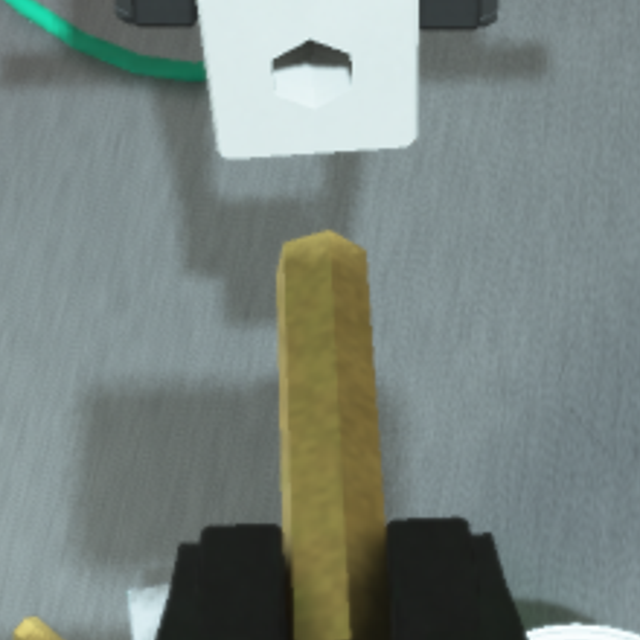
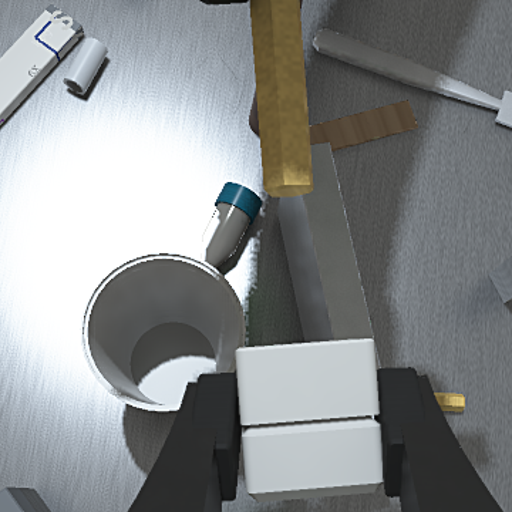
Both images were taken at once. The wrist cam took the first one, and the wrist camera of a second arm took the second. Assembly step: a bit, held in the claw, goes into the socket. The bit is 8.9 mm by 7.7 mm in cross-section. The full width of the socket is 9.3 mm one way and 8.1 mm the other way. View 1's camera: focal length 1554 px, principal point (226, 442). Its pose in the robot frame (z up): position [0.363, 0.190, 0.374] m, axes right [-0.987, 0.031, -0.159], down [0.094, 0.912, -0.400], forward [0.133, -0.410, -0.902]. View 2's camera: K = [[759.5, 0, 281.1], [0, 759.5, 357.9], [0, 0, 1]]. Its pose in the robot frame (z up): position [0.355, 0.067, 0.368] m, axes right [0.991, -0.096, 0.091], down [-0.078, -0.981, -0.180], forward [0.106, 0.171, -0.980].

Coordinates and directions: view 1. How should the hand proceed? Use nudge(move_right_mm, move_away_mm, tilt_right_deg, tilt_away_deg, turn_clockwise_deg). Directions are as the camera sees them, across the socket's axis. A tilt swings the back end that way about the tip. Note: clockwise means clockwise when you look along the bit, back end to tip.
nudge(0.0, 0.0, 0, 0, -12)
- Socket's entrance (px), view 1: (312, 74)
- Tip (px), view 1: (320, 258)
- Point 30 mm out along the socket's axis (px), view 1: (322, 297)
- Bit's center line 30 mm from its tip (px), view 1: (333, 531)
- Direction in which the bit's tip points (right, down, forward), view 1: [0.00, -0.82, 0.58]
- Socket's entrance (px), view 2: (300, 343)
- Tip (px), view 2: (289, 192)
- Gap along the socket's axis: 25.2 mm
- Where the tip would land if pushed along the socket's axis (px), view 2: (300, 343)
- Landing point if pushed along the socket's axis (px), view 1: (312, 74)
